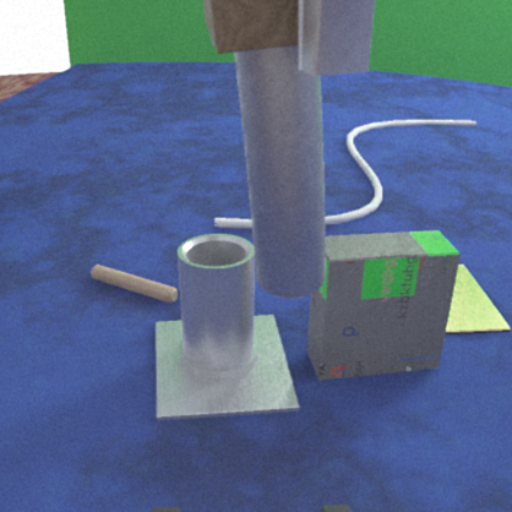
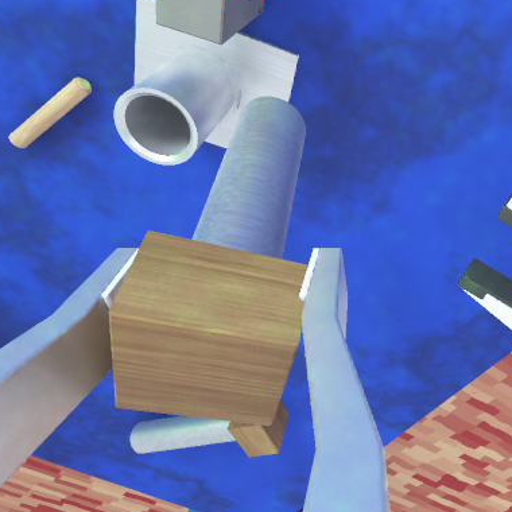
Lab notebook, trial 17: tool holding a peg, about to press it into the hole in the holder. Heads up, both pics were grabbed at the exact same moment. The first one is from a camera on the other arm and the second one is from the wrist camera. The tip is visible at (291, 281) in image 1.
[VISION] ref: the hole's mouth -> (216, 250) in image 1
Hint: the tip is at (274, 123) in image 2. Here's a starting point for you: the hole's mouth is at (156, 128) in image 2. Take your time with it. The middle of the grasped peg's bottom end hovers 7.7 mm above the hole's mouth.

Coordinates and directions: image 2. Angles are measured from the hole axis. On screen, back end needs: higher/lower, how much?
Higher, 7°

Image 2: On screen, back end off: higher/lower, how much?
Lower, 7°

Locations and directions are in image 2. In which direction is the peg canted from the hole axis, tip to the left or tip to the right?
left

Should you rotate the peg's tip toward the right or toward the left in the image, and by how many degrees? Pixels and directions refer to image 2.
Toward the right, 4°

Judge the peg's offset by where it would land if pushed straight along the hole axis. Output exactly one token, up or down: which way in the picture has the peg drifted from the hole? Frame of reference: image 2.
up

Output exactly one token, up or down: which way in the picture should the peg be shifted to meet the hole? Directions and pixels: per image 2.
down

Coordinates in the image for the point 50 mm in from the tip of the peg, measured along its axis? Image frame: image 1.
(282, 130)

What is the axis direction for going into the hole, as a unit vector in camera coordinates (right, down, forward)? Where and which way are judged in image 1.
[0.04, 0.81, 0.59]

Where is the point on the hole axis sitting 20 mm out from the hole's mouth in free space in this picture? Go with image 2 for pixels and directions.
(130, 152)

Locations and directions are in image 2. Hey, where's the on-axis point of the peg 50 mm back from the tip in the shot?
(247, 219)

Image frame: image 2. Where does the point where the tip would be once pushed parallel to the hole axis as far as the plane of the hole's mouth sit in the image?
(279, 115)

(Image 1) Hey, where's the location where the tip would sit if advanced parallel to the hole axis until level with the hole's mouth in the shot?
(290, 303)
